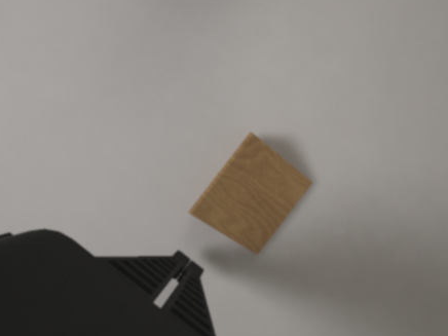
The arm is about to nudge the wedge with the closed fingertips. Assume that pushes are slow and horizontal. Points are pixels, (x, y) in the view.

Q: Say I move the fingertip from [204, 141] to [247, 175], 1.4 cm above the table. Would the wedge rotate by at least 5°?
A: Yes.
